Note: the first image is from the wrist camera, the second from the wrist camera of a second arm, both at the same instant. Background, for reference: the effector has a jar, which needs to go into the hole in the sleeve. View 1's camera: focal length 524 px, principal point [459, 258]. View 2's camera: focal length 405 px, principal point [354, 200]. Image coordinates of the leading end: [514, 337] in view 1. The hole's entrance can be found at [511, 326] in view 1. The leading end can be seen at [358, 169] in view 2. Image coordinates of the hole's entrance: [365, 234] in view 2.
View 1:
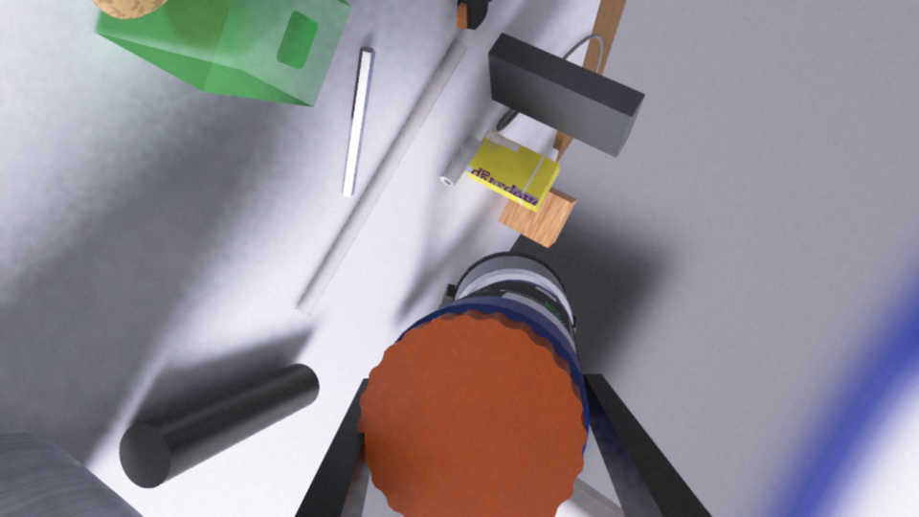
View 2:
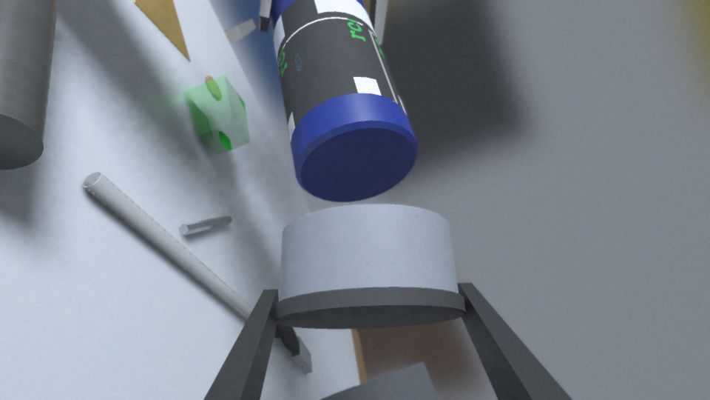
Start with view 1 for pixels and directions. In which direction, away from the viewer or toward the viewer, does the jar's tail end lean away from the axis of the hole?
Toward
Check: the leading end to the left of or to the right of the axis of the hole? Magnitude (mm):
Right, 1.0 mm
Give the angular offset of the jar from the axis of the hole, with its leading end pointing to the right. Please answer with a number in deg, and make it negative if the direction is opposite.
6
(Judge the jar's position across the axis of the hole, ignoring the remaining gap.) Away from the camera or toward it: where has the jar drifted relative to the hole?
Toward it
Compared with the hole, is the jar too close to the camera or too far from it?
Too close
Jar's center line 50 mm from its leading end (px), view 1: [503, 359]
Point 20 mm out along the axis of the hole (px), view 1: [512, 341]
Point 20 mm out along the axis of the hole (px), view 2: [363, 188]
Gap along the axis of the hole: 32.3 mm
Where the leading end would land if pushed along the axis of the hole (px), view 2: [361, 239]
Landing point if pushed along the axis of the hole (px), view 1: [512, 314]
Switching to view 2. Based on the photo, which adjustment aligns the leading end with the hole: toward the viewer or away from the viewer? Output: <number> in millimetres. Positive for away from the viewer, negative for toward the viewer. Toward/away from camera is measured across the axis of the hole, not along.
-6.7
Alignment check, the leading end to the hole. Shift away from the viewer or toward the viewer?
Toward
